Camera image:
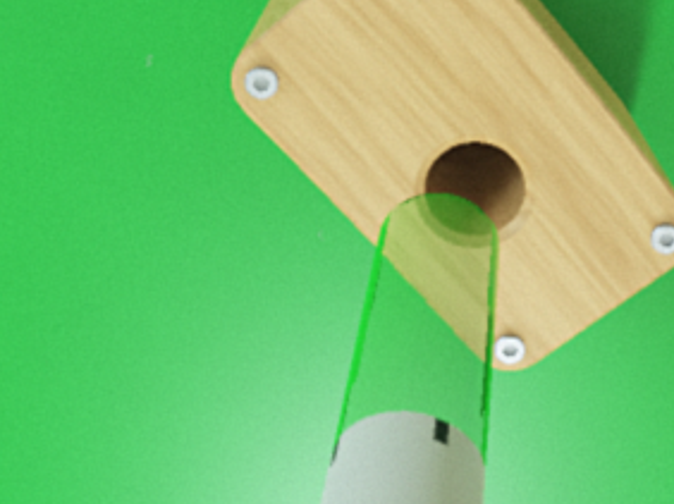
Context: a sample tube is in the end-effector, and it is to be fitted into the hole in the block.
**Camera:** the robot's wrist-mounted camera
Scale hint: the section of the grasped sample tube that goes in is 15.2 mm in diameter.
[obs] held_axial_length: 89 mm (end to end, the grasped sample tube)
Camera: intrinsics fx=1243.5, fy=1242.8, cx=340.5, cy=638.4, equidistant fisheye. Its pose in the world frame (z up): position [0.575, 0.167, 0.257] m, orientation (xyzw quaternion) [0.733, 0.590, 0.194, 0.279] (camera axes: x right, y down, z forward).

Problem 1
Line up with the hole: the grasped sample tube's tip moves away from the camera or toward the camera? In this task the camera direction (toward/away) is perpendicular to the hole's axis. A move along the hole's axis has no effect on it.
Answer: Away
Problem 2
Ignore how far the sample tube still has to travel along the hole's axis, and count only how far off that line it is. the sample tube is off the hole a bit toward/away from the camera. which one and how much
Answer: toward, 9 mm
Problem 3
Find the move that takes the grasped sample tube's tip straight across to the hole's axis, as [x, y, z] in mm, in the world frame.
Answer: [9.5, 5.0, 0.0]
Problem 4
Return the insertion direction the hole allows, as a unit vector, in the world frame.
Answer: [0.00, 0.00, -1.00]
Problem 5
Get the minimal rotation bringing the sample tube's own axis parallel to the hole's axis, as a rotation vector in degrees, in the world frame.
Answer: [-7, -8, 0]
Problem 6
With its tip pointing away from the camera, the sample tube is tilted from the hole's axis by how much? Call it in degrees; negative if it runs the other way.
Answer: -9
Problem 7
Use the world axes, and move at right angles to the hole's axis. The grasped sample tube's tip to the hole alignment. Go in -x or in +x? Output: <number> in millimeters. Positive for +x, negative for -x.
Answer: +9
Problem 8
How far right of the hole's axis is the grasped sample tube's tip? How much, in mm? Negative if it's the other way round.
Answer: -6
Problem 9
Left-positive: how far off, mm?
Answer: 6 mm
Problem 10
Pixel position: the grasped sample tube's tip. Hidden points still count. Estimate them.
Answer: [439, 241]
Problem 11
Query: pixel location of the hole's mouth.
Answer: [475, 192]
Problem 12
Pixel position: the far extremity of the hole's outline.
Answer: [480, 238]
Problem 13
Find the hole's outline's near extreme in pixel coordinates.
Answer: [470, 144]
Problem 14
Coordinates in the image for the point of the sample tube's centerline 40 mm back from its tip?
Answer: [411, 446]
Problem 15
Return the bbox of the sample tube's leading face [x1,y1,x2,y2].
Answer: [385, 194, 494, 287]
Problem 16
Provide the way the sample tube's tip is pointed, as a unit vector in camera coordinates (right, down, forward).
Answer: [0.13, -0.75, 0.64]
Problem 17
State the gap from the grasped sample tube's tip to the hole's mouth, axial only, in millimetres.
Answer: 43 mm
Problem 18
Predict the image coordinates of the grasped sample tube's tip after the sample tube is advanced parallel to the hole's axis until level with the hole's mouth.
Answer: [432, 142]
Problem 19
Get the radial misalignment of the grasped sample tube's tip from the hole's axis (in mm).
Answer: 11 mm
